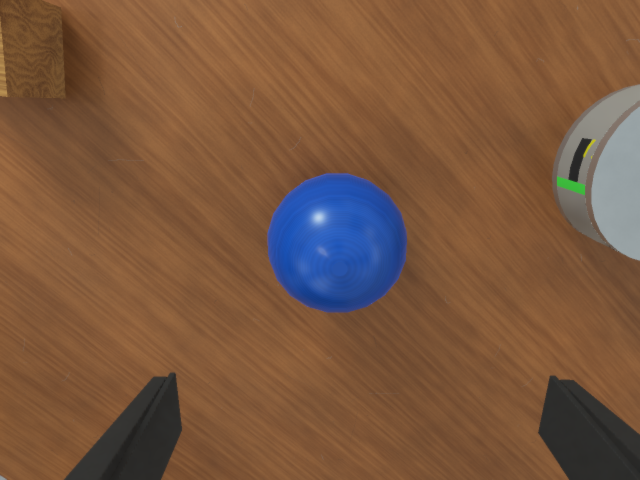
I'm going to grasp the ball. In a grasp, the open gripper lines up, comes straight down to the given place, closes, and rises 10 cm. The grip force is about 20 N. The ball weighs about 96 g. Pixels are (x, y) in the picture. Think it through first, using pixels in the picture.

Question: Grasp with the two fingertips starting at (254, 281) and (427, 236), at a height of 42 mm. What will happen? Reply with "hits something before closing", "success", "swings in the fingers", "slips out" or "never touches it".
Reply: Way in: clear.
The fingers overlap it by 25 mm from their tips.
Width at the pads: 64 mm
Once gripped, the pads press on it about 10° from head-on.
Weight: about 96 g
Center of mass: (336, 243), 5 mm horizontally from the middle of where it's gripped
The pads can hold that.
Answer: success
